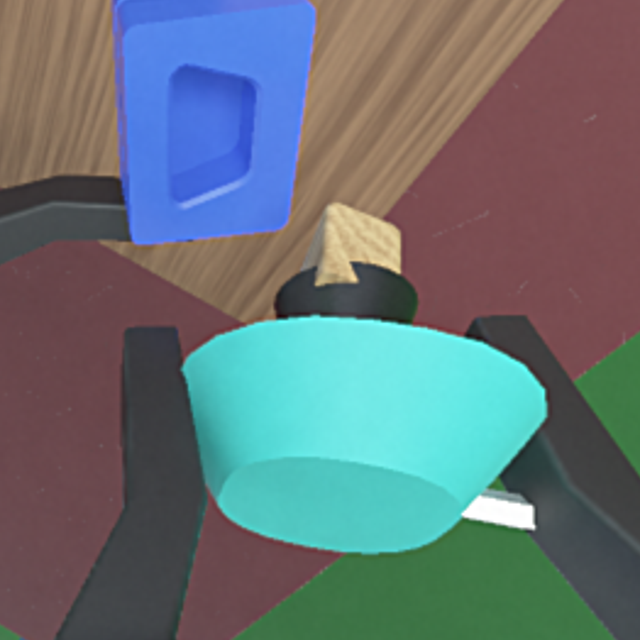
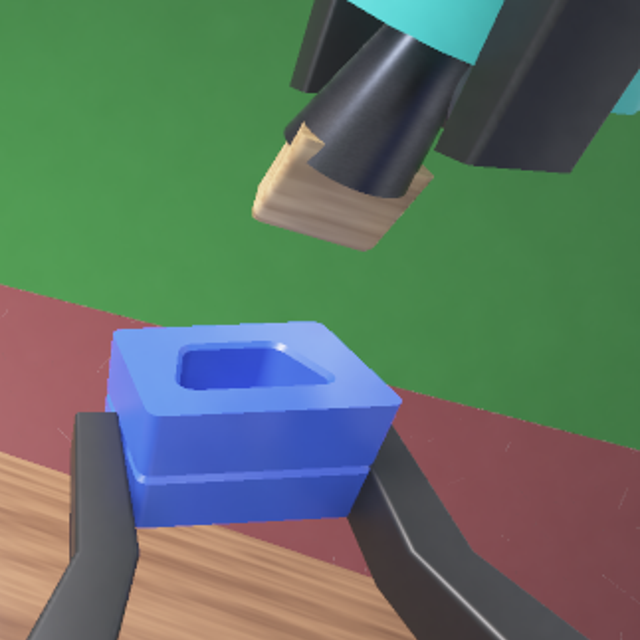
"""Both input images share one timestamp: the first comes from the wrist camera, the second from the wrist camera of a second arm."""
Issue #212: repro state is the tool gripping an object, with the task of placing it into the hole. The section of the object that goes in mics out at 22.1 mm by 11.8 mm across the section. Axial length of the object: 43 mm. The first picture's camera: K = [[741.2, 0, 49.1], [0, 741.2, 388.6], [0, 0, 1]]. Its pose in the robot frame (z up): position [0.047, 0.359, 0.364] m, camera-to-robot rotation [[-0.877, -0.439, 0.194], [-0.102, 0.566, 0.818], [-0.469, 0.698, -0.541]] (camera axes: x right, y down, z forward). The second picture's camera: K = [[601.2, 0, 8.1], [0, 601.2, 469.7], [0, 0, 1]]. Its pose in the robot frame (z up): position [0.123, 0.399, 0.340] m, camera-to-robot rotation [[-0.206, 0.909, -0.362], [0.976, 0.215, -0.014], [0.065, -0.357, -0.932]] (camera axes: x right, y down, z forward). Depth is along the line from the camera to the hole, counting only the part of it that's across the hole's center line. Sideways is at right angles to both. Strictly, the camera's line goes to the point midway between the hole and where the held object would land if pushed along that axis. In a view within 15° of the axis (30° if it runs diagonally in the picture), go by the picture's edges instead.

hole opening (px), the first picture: (213, 138)
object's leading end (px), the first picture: (346, 254)
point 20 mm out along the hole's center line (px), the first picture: (238, 205)
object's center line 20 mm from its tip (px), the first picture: (340, 362)
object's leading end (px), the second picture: (303, 217)
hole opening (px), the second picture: (244, 363)
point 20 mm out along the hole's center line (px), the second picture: (277, 237)
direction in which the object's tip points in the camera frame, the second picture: [-0.25, 0.55, 0.80]
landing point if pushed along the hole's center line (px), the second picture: (276, 312)
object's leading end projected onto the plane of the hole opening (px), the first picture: (316, 195)
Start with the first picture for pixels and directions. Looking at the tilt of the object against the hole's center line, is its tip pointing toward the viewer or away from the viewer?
toward
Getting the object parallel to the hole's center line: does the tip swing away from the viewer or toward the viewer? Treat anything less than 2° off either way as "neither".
away
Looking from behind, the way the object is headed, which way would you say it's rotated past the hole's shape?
Clockwise.
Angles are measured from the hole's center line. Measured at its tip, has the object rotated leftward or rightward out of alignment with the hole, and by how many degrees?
Rightward, 21.2°
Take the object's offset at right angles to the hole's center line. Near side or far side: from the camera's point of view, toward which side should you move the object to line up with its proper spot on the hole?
Near side
